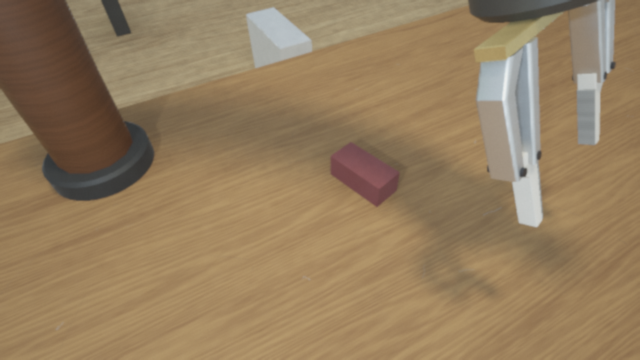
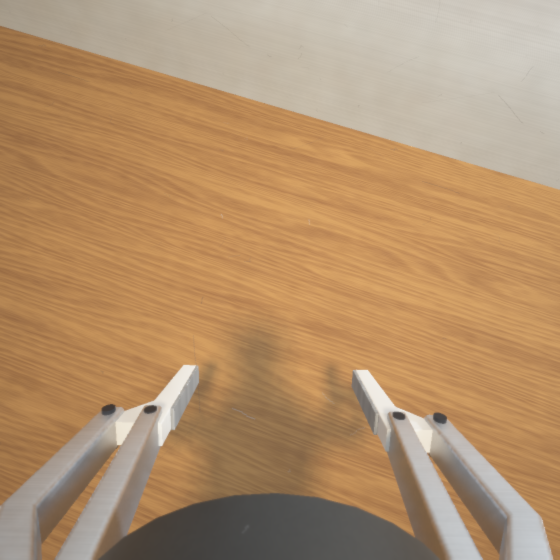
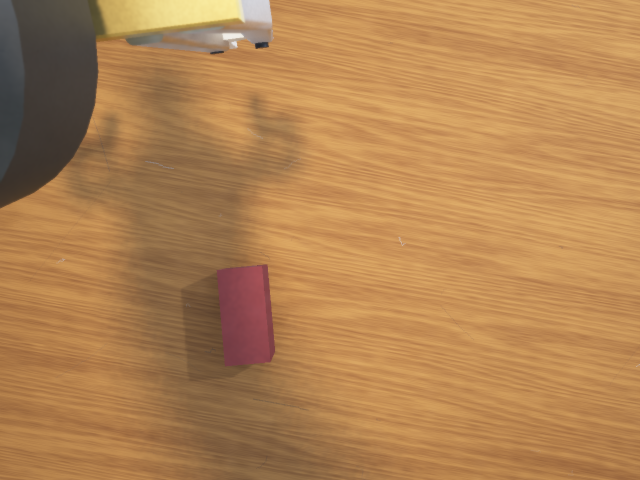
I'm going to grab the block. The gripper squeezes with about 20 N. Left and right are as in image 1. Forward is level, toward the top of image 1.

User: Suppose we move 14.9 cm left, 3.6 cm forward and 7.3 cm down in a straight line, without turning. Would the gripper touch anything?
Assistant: Yes
